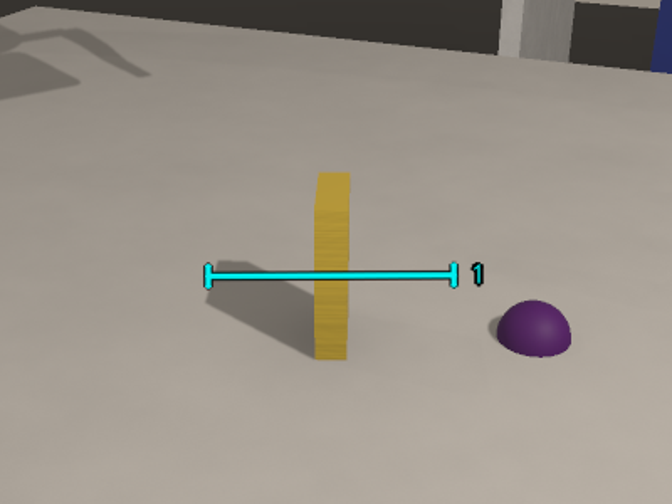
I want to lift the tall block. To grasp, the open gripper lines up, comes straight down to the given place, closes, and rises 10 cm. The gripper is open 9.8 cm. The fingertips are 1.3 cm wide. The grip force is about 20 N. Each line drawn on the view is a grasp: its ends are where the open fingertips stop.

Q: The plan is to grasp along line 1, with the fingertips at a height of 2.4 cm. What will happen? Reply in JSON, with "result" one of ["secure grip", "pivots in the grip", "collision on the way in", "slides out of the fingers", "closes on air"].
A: {"result": "secure grip"}
